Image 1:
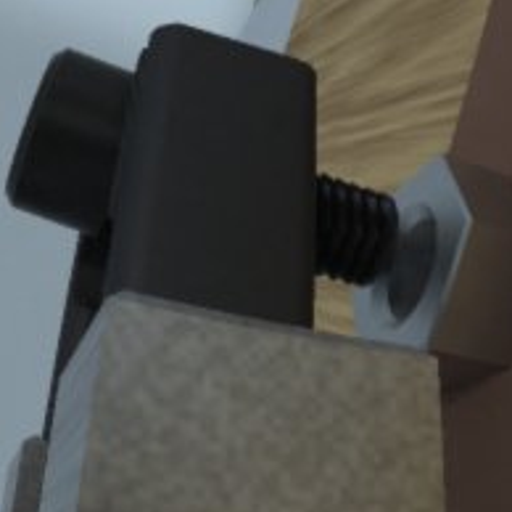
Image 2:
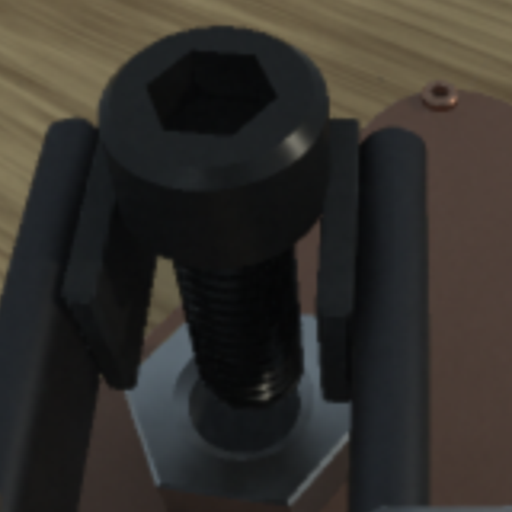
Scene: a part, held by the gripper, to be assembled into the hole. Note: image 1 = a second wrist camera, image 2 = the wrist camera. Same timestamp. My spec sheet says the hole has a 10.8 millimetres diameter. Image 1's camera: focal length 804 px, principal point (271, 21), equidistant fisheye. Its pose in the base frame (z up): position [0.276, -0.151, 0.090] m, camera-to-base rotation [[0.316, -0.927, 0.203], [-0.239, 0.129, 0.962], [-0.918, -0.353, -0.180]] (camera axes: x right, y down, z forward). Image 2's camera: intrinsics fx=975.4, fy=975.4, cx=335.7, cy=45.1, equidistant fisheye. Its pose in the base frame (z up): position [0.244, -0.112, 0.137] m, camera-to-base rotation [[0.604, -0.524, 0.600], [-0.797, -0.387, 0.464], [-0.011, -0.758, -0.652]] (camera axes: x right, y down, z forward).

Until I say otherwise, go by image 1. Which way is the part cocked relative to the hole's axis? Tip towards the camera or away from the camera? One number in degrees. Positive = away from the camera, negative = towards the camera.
0

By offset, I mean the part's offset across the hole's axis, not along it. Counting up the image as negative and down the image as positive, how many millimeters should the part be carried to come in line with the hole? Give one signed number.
+1.5 mm
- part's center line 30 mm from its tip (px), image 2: (218, 146)
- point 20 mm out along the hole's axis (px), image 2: (221, 275)
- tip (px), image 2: (251, 367)
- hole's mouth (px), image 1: (402, 265)
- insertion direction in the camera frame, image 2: [0.01, 0.76, 0.65]
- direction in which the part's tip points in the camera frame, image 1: [0.92, 0.35, 0.18]
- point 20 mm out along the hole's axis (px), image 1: (215, 207)
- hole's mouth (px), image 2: (242, 396)
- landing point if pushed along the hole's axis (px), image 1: (407, 251)
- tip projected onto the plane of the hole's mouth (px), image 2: (254, 386)
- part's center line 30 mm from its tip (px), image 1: (82, 143)
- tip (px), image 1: (375, 241)

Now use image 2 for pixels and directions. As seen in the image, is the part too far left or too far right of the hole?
Too far right

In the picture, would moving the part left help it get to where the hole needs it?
Yes

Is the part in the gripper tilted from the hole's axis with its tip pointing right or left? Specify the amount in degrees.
0°
